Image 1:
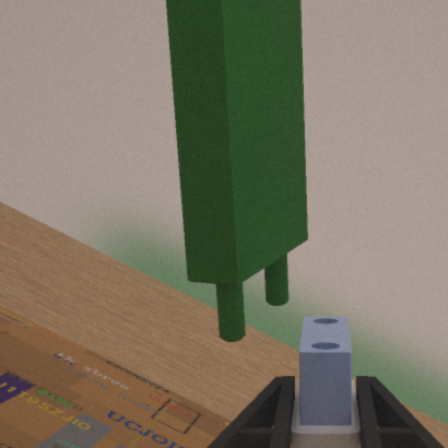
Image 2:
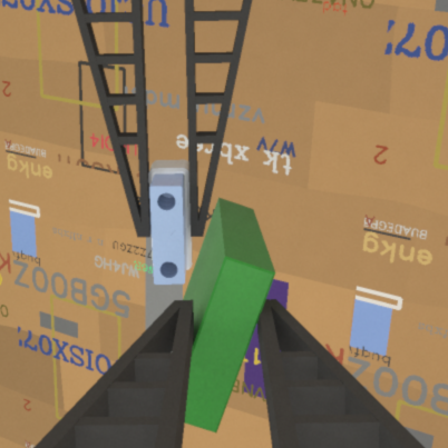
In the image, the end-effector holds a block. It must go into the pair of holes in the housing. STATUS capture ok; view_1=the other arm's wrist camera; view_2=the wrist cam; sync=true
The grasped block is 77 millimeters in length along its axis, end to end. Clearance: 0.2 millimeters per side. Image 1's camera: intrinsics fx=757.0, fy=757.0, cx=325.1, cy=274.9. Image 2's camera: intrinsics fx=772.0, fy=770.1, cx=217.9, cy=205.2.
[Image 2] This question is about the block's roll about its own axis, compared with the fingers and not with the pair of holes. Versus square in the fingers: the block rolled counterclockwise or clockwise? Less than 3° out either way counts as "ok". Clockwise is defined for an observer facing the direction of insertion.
clockwise
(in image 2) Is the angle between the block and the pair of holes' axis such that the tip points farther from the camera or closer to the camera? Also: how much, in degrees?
farther, 8°
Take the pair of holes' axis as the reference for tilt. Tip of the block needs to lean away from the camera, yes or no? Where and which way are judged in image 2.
No
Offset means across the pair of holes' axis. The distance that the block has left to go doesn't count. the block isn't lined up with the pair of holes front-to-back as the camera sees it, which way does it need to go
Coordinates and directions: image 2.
forward, toward the camera
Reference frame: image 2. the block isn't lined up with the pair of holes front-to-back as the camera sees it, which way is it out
back, away from the camera
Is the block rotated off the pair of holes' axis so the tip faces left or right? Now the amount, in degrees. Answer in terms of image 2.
0°
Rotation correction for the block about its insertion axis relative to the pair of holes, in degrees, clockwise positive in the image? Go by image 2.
-20
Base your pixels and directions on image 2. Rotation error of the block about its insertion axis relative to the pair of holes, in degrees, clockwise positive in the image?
+20
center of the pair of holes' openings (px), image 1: [325, 332]
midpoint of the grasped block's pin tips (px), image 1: [256, 319]
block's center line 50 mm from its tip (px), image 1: [242, 46]
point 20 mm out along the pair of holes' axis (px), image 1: [325, 225]
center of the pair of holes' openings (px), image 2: [167, 236]
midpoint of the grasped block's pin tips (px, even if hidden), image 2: [215, 249]
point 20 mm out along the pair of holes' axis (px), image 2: [162, 263]
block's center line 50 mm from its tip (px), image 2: [218, 302]
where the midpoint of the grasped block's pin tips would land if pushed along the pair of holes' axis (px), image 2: [215, 247]
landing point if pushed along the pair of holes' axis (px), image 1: [256, 328]
